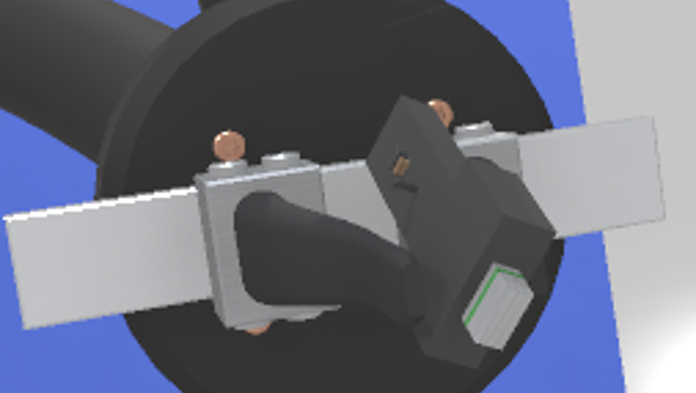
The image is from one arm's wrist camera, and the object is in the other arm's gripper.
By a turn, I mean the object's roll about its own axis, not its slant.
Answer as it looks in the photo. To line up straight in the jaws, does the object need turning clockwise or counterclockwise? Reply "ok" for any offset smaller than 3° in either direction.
counterclockwise
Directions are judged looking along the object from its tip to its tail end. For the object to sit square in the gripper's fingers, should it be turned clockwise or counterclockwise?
counterclockwise
